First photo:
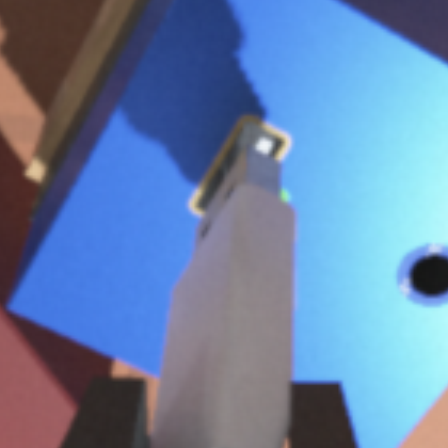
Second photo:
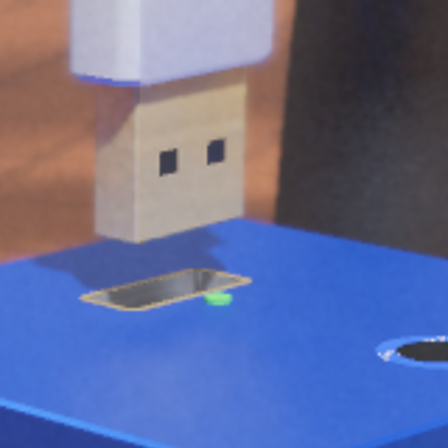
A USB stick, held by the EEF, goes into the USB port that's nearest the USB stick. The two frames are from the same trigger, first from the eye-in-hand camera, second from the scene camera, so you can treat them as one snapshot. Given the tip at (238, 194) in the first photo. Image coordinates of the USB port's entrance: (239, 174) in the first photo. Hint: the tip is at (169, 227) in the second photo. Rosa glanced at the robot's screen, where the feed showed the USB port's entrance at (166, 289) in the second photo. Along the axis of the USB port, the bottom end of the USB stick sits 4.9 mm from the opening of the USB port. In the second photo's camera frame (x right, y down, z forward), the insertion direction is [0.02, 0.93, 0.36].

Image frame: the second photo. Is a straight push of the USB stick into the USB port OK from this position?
Yes. It's lined up and straight, so slide it straight in.
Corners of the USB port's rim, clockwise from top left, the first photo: (246, 118), (286, 140), (232, 226), (193, 206)
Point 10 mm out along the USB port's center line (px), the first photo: (235, 218)
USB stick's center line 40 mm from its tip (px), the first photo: (218, 420)
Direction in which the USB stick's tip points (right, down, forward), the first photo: [0.02, -0.63, 0.78]
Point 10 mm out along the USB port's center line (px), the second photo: (168, 160)
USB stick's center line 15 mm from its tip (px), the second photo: (172, 28)
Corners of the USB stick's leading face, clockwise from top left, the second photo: (92, 236), (201, 209), (244, 218), (136, 245)
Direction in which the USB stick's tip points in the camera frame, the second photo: [0.03, 0.93, 0.37]
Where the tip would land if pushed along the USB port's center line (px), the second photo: (168, 289)
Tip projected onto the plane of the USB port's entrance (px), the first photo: (240, 173)
